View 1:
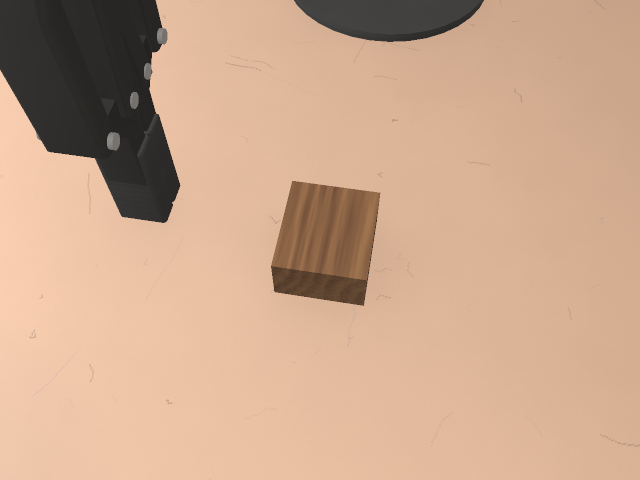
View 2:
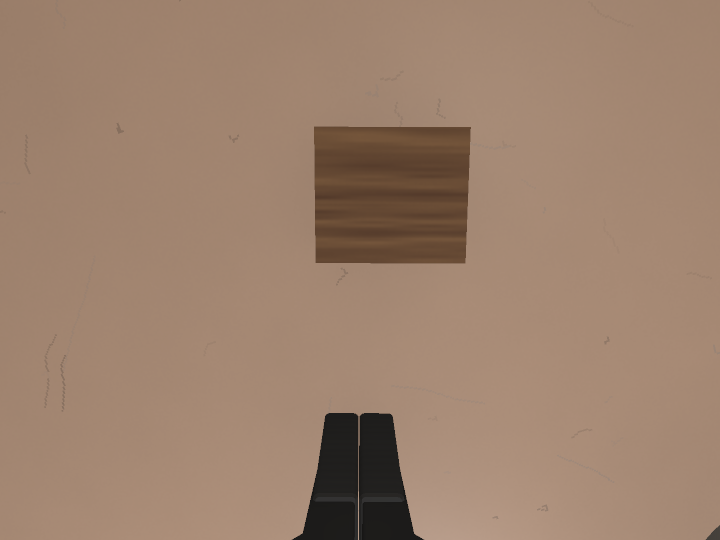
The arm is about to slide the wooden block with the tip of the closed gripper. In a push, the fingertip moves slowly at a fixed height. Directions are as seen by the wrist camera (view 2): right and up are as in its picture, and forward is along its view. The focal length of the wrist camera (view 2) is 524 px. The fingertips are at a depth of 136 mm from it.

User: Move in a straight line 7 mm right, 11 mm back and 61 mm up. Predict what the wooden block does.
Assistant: It slides along with almost no turn.
